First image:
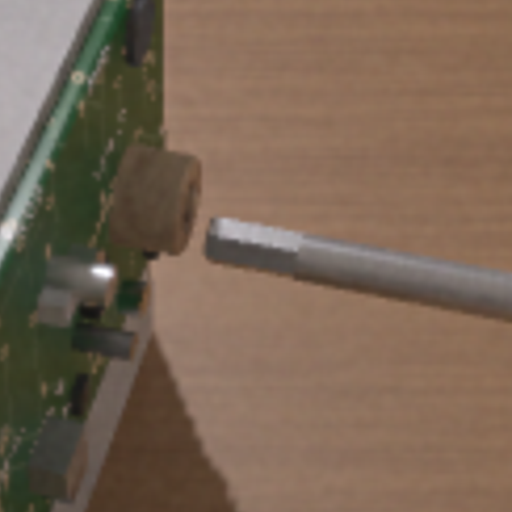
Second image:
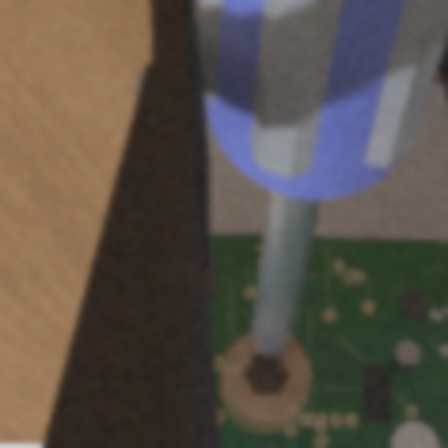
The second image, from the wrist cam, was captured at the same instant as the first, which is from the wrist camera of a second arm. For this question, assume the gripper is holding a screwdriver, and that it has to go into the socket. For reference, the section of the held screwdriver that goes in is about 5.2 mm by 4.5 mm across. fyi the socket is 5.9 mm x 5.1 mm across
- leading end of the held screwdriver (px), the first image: [208, 239]
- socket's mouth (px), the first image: [189, 206]
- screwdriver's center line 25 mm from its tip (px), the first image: [441, 284]
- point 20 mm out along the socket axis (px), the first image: [376, 241]
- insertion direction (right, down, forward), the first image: [-0.95, -0.18, 0.26]
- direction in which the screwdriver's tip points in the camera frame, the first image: [-0.95, -0.18, 0.25]
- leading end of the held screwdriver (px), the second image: [271, 336]
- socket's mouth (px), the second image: [267, 373]
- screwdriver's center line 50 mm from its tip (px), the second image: [293, 206]
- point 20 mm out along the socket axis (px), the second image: [275, 331]
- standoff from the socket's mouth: 2.2 mm
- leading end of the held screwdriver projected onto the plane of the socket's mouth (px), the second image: [271, 341]
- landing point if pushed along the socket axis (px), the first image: [188, 235]
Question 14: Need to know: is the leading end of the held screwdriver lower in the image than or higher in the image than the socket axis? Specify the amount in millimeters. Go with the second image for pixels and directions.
higher, 3.9 mm
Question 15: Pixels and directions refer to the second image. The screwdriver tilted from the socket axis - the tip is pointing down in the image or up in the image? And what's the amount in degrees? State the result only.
0°
